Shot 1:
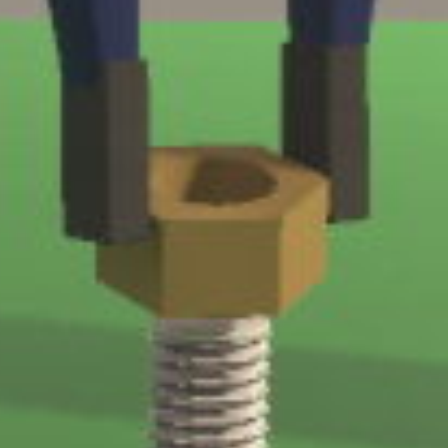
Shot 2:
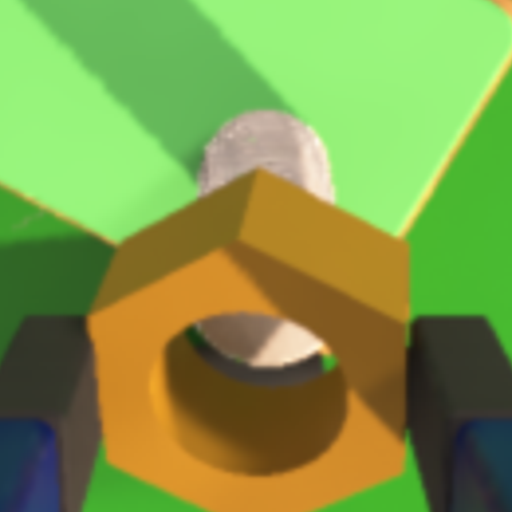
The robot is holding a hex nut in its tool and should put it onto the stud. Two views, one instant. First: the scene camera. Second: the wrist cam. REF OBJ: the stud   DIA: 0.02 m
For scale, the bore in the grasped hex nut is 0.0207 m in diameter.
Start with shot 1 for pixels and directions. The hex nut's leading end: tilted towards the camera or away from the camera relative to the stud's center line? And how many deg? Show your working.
If it were straight, the hex nut would be seen about 78° from end-on
It's seen about 67° from end-on
Its tail end leans 78 - 67 = 11° towards the camera, so its leading end points away from the camera
Answer: away, 11°
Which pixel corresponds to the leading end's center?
x=210, y=279
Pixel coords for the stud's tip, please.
x=210, y=319
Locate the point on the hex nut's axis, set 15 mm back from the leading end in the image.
x=212, y=193
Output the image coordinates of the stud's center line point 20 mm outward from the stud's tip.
x=213, y=197
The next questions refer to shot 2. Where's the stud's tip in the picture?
x=266, y=293
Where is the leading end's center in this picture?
x=267, y=312
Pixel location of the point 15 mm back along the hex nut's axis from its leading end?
x=251, y=386
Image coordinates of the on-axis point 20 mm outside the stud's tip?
x=268, y=362
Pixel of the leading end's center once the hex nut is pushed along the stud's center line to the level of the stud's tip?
x=267, y=291
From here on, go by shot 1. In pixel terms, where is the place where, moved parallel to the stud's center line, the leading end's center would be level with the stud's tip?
x=209, y=318
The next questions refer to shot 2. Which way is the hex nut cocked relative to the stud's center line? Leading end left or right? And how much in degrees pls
right, 7°
